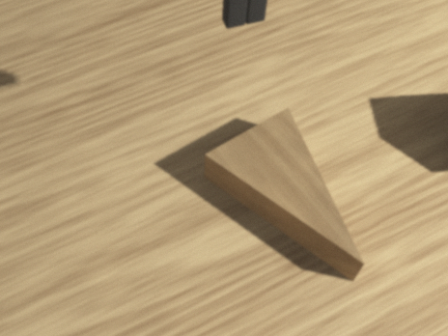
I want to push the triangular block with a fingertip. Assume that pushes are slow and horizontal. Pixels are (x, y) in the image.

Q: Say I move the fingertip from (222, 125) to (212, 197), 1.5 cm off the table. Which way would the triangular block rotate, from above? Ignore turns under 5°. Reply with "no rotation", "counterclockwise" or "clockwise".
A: counterclockwise
